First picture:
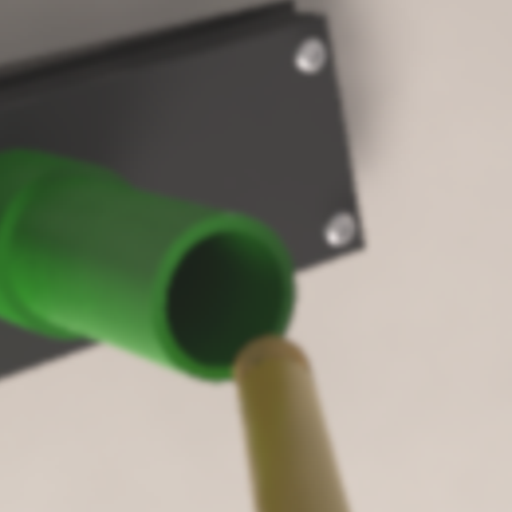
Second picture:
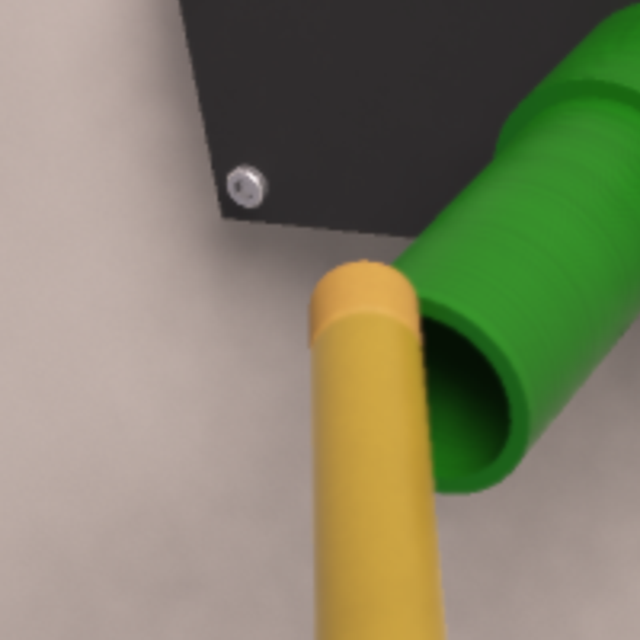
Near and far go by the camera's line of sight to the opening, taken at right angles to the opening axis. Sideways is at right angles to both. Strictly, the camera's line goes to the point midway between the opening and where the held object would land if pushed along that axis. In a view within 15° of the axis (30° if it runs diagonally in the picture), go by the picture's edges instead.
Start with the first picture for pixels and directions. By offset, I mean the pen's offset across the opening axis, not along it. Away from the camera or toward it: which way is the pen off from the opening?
away
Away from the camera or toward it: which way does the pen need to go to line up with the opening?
toward
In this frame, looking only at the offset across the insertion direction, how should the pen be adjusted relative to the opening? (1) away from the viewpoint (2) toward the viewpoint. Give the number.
2
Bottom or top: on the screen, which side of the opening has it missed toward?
bottom
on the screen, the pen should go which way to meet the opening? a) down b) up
b
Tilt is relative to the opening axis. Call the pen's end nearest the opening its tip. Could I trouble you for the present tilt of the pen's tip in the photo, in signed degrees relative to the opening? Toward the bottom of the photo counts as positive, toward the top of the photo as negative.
-14.6°
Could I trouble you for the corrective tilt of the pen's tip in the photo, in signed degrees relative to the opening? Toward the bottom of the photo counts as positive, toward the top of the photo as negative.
+14.6°
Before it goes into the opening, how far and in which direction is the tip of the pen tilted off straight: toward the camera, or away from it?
25.7° away from the camera
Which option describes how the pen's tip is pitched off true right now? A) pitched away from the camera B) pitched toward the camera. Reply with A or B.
A
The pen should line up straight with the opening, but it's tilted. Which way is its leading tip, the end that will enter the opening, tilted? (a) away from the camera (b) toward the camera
a
